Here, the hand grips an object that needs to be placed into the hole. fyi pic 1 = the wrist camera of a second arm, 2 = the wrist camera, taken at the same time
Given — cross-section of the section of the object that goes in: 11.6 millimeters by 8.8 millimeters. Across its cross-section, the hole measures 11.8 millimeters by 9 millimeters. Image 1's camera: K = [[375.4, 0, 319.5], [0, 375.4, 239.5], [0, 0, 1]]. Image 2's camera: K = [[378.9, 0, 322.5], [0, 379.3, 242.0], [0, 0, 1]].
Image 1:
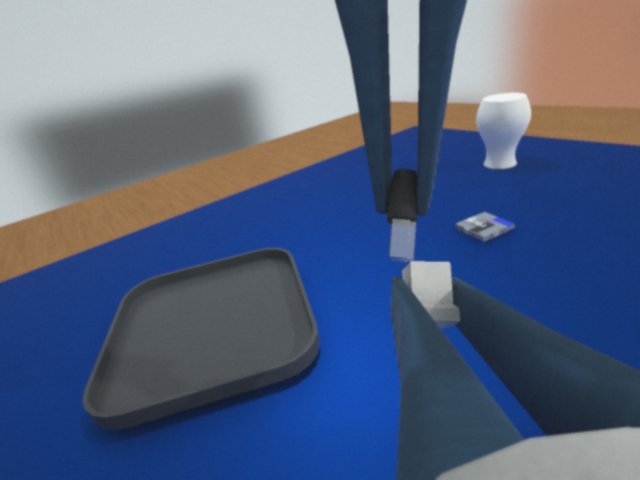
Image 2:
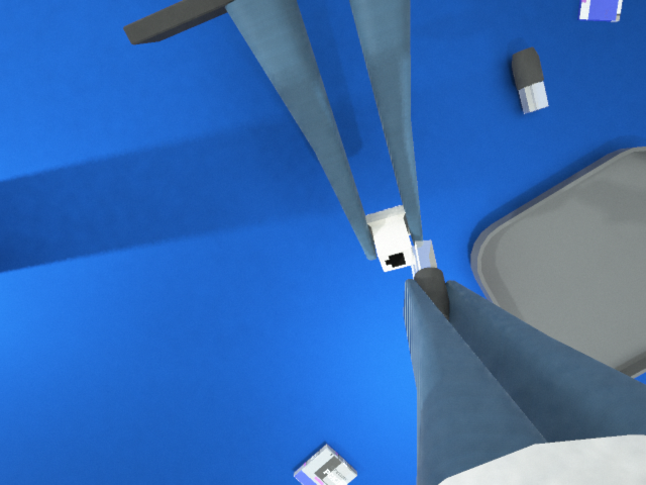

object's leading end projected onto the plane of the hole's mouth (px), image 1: [398, 262]
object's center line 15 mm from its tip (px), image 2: [427, 277]
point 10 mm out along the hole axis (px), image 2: [402, 279]
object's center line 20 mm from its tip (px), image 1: [402, 210]

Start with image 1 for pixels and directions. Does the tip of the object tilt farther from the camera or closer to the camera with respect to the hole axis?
farther
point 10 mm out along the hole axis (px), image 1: [423, 242]
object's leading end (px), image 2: [422, 248]
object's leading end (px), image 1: [398, 259]

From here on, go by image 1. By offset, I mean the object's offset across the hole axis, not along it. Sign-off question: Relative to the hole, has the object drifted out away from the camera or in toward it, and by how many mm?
In toward the camera, 8 mm

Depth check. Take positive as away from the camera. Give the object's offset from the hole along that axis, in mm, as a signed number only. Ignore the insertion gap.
-8

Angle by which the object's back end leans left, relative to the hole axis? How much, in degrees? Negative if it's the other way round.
-7
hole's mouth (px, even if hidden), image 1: [425, 265]
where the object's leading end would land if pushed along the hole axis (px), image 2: [421, 246]

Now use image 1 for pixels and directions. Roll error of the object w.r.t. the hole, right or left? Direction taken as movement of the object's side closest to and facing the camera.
left
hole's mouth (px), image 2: [397, 260]
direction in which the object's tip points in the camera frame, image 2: [0.02, -0.76, 0.64]
